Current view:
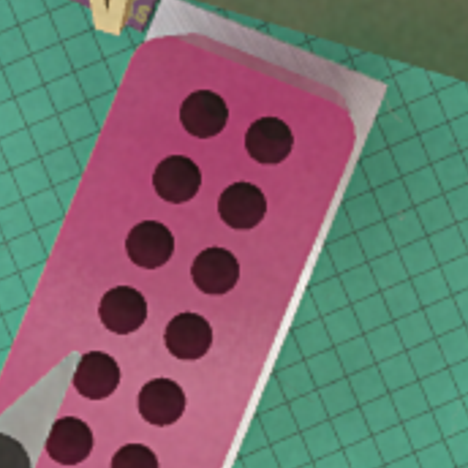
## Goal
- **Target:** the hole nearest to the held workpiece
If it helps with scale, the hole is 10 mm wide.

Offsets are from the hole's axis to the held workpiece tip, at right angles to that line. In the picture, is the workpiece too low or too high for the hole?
It's too high in the picture.
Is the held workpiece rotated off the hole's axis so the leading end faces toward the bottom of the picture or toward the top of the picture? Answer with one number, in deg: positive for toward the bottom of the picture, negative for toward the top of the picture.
0
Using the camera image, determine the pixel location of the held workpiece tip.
(75, 356)
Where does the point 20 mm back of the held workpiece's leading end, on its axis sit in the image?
(50, 390)
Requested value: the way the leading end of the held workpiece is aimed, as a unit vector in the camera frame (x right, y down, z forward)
[-0.02, 0.00, 1.00]
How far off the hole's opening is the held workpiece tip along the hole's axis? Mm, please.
Hard to tell when looking along the axis: probably 42 to 71 mm. A look from the side would help.
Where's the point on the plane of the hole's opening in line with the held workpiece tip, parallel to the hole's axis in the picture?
(123, 289)
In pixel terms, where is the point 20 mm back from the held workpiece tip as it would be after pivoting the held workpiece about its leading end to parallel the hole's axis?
(50, 390)
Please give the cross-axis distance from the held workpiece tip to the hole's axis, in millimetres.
4.2
